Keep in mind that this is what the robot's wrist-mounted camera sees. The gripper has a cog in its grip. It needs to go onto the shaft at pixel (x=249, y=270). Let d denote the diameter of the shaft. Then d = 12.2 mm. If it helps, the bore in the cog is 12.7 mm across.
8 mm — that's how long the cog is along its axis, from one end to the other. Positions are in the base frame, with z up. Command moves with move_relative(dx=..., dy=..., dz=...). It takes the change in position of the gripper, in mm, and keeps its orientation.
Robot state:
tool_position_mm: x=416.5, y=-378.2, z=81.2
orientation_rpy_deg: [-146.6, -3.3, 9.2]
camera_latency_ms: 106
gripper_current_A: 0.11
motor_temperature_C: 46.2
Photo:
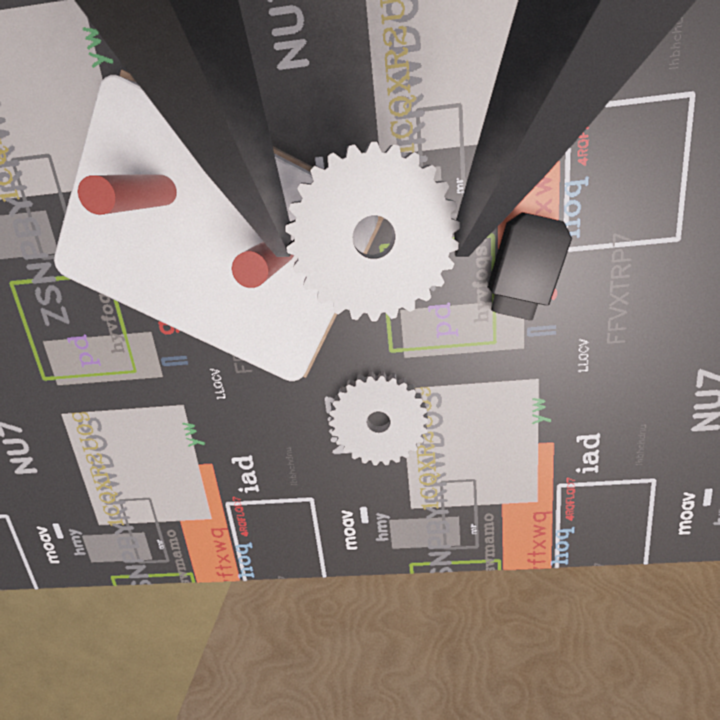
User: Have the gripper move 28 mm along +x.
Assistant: move_relative(dx=28.0, dy=0.0, dz=0.0)
